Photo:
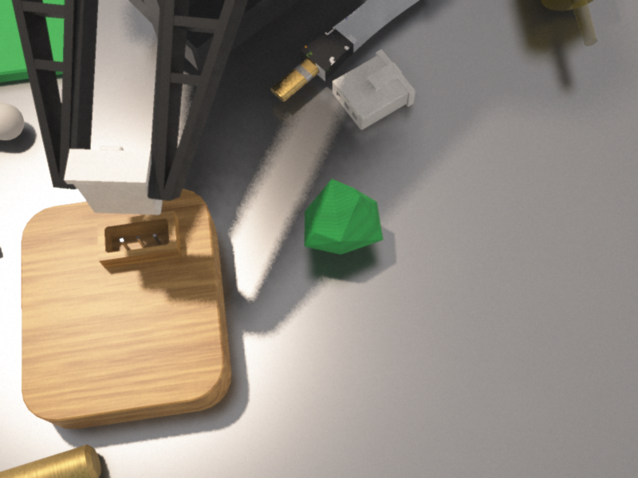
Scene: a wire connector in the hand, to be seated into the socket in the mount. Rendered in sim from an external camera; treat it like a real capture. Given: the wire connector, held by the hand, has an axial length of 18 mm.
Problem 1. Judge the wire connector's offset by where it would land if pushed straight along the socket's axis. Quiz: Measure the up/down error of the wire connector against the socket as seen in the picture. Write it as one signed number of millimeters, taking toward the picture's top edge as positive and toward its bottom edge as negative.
+1.1 mm
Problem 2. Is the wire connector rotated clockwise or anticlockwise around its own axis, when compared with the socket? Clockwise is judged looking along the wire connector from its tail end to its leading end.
clockwise
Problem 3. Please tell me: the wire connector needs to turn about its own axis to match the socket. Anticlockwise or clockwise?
anticlockwise
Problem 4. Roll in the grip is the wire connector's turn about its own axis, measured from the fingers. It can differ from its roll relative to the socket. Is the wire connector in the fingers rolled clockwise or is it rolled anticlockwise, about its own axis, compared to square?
anticlockwise
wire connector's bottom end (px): (129, 201)
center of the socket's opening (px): (136, 235)
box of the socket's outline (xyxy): [104, 218, 169, 253]
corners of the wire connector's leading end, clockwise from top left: (97, 186), (164, 188), (160, 215), (93, 213)
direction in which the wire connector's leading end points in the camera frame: [0.03, 0.37, 0.93]
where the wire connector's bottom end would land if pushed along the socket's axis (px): (147, 231)
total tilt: 0 degrees
